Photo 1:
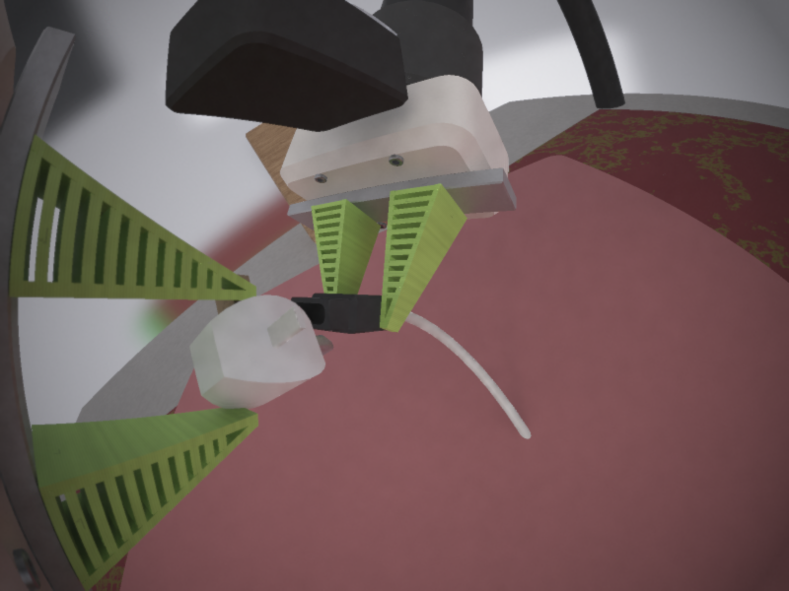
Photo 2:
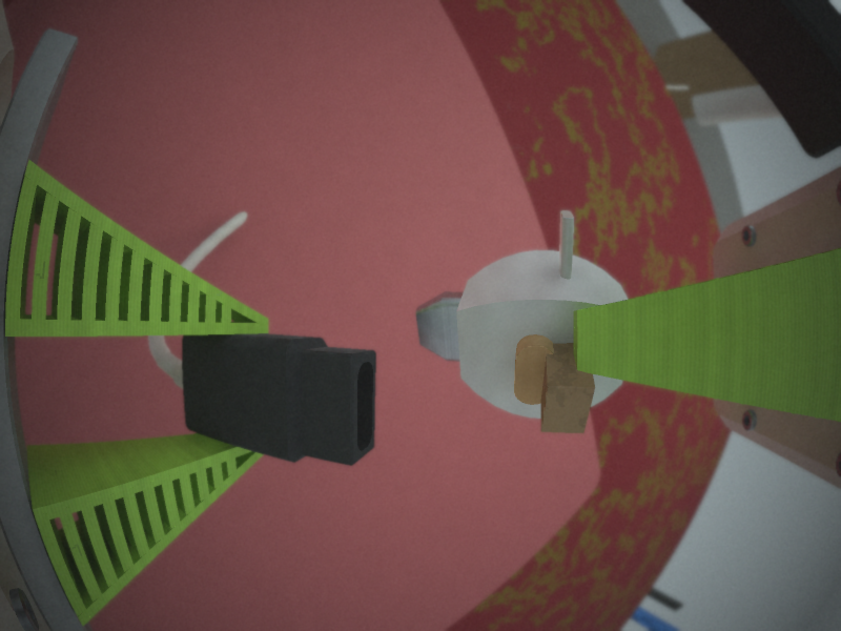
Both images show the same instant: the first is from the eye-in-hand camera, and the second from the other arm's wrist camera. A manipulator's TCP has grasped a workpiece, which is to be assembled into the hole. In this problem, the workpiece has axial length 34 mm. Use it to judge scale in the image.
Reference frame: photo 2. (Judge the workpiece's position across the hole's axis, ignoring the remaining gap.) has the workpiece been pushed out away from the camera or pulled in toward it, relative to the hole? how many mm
pushed out away from the camera, 7 mm
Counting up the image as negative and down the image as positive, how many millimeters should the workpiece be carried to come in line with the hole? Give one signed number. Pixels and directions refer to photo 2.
+14 mm
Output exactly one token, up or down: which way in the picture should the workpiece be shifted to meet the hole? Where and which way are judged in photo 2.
down
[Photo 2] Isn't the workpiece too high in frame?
Yes
